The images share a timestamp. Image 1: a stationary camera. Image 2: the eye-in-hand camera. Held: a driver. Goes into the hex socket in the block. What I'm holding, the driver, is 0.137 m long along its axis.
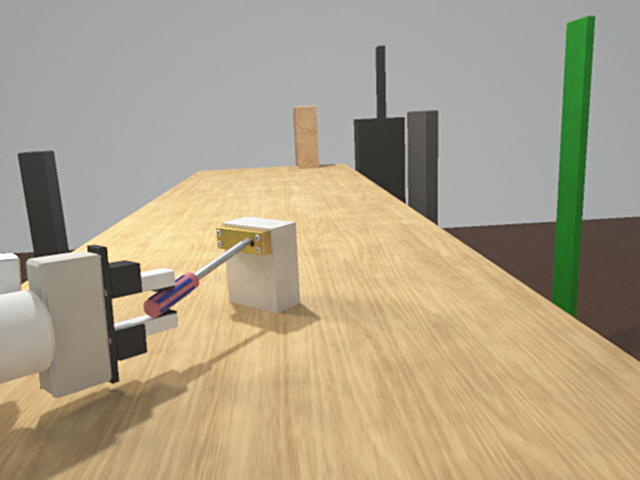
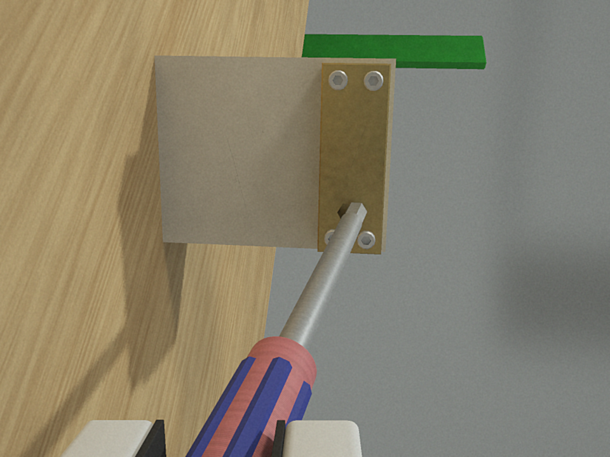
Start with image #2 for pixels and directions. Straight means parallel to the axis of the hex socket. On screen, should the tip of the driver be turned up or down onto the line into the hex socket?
down

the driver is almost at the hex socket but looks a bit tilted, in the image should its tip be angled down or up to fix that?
its tip should be angled down.

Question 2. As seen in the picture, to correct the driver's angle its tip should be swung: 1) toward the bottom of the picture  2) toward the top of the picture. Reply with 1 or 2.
1

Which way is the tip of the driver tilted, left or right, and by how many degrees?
Right, 10 degrees

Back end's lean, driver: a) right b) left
b

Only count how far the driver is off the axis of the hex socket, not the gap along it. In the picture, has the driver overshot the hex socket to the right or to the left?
It has overshot to the right.

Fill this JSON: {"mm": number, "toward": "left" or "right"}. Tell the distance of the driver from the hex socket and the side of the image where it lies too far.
{"mm": 3.1, "toward": "right"}

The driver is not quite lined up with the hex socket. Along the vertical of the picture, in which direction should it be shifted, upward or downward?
Downward

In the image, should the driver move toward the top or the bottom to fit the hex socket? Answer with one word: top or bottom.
bottom
